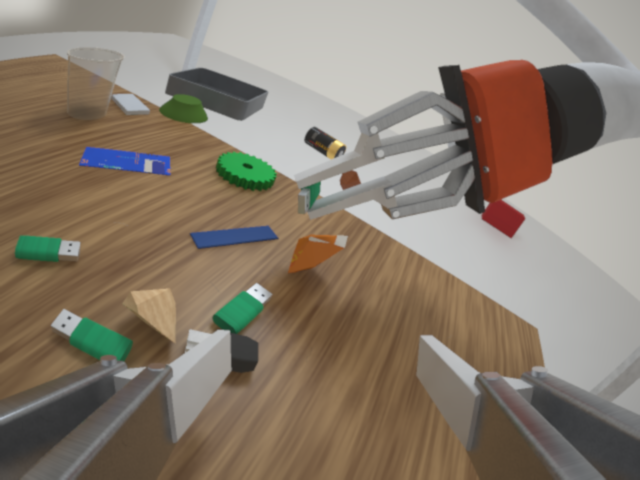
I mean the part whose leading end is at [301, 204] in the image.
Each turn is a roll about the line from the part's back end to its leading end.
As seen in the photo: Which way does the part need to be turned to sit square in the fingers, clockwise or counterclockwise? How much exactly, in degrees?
20 deg counterclockwise
